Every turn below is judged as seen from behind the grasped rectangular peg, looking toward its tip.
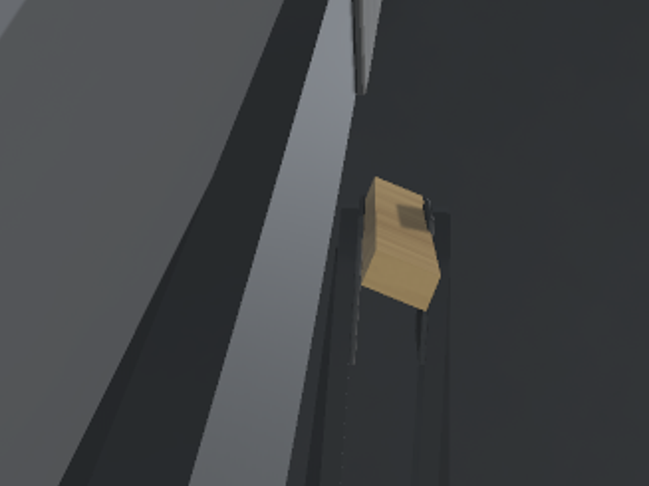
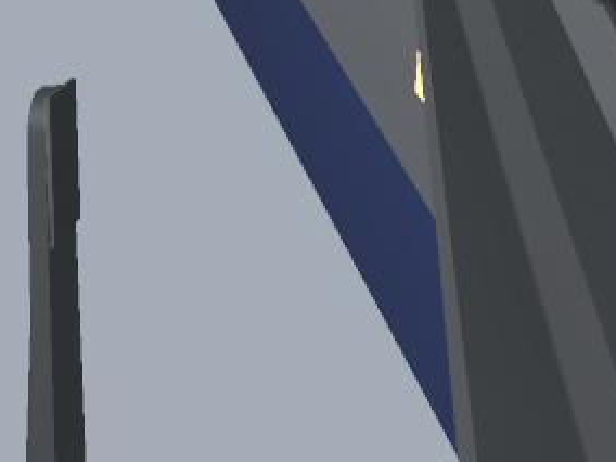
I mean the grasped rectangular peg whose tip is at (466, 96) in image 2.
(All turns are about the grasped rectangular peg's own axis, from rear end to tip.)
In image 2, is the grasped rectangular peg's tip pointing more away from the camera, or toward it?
away
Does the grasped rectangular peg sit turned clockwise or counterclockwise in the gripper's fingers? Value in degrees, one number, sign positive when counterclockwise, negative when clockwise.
20
